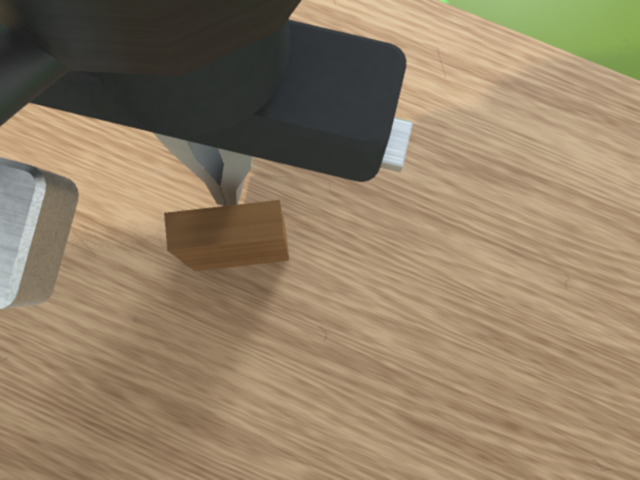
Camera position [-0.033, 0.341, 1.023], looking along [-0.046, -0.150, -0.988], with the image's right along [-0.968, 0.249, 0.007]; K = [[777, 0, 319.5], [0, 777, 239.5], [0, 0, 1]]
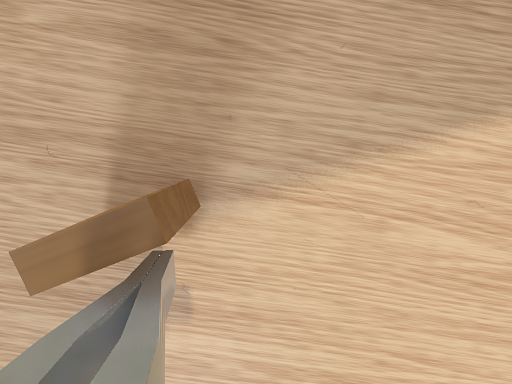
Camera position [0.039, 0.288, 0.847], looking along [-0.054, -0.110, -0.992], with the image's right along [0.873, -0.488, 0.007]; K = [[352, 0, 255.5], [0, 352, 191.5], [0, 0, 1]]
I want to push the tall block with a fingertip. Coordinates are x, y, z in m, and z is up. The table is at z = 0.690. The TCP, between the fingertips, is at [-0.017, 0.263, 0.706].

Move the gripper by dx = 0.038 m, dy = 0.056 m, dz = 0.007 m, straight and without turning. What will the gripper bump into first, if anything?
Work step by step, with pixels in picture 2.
Path of the gripper's tip: [164, 269] to [169, 99]
Height above the table: 0.016 m to 0.023 m
After 0.010 m, a finger hits the tall block at [153, 227].
Answer: The tall block

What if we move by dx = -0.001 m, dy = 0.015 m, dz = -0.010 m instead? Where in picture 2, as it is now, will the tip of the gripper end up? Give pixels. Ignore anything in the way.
[150, 232]

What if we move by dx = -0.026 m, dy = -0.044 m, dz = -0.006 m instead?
[169, 374]
